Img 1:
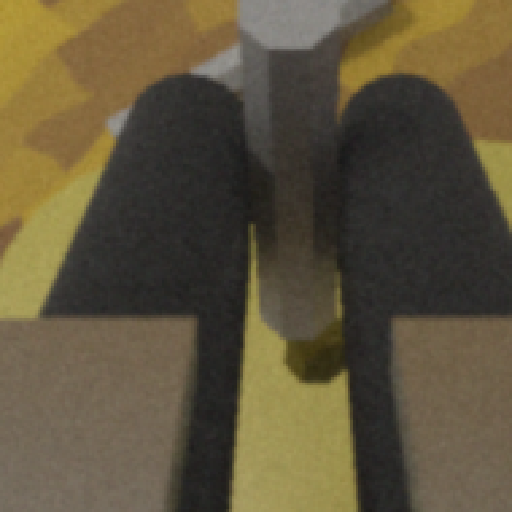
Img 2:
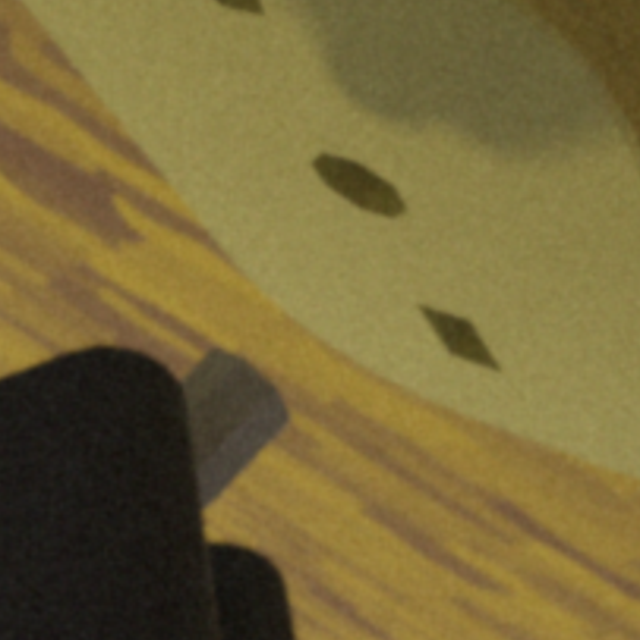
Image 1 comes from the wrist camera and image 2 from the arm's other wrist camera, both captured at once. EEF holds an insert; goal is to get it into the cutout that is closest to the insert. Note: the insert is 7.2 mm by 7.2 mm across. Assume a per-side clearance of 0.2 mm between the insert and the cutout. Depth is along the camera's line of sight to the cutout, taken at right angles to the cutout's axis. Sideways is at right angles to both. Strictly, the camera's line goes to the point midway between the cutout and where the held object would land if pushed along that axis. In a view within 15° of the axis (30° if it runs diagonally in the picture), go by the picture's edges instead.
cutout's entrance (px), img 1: (319, 349)
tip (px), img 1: (298, 303)
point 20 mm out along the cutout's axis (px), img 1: (267, 260)
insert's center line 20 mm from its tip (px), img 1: (294, 188)
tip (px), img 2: (247, 389)
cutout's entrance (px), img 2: (359, 186)
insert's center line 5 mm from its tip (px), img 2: (200, 437)
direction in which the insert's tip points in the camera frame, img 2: [0.69, -0.67, 0.26]
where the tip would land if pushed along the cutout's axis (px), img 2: (386, 173)
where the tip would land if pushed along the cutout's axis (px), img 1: (344, 384)
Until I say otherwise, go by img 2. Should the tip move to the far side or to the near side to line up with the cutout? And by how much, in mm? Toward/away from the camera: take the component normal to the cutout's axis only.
5 mm to the far side
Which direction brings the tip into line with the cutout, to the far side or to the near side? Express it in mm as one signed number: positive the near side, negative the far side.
-5
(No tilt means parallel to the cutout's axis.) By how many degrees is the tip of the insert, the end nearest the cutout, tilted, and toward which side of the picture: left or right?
11° to the right
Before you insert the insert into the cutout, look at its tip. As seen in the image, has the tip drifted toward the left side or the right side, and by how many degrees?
The right side, 11 degrees
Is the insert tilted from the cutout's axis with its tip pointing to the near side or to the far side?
far side
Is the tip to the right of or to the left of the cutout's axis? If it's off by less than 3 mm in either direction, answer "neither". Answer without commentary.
neither
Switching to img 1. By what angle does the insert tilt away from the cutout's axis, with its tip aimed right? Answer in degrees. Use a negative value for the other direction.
-13
